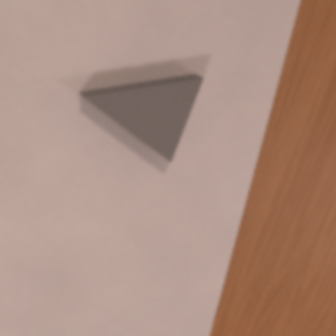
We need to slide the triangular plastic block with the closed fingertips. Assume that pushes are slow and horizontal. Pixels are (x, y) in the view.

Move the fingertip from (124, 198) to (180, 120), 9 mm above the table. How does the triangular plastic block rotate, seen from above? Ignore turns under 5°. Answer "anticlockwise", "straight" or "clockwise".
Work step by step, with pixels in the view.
In the view, it goes mostly up.
The center of mass is at (149, 110).
The push's line passes right of the center of mass.
Pushing up, right of the center of mass, turns it counterclockwise.
Answer: anticlockwise
